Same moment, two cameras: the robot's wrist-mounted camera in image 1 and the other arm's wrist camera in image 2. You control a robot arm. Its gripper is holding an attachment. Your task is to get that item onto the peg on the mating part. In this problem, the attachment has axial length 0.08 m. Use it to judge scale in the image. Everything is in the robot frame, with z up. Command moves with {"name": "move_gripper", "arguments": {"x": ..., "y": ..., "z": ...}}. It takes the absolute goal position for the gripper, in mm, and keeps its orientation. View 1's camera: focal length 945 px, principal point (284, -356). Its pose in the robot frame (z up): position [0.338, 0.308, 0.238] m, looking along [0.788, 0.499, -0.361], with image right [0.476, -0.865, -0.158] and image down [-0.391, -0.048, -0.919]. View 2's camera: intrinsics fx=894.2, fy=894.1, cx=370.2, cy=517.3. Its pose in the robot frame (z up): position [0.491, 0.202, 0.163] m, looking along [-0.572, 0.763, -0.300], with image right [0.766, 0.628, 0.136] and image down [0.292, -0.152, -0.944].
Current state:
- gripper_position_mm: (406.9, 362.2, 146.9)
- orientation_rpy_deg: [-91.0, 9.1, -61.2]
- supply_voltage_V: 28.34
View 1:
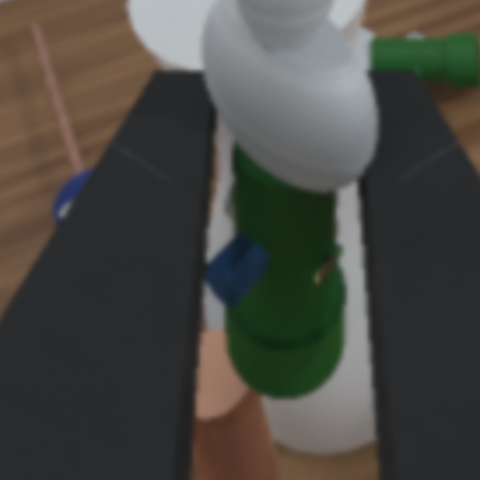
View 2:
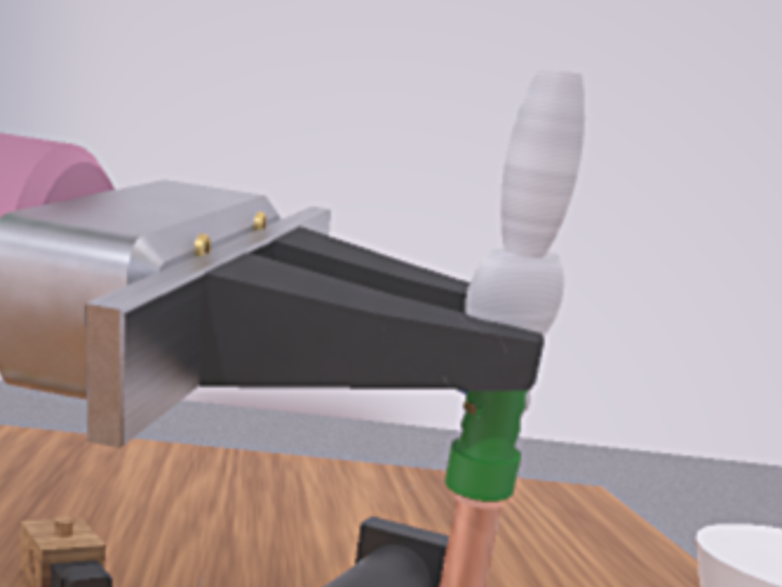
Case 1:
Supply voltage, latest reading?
28.34 V
